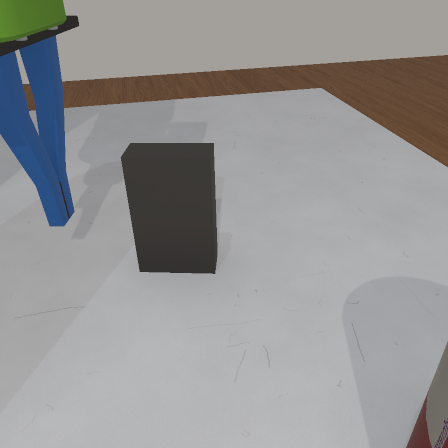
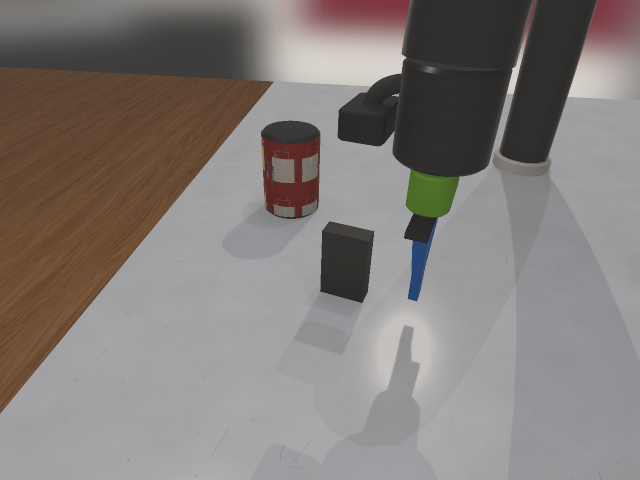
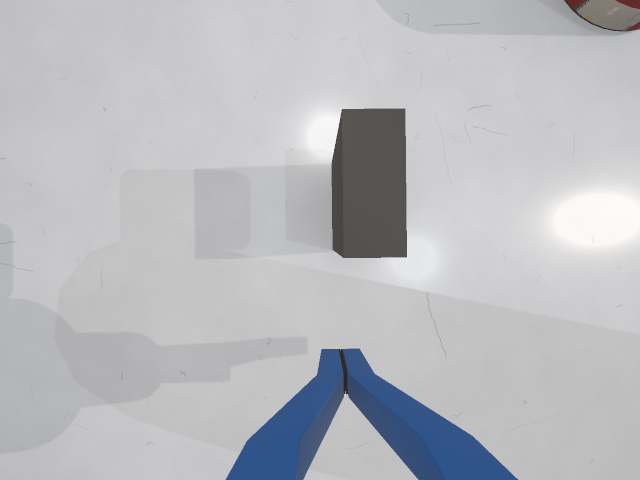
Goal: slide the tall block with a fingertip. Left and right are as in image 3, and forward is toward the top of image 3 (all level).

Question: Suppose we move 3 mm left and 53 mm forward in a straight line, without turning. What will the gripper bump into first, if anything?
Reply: The tall block
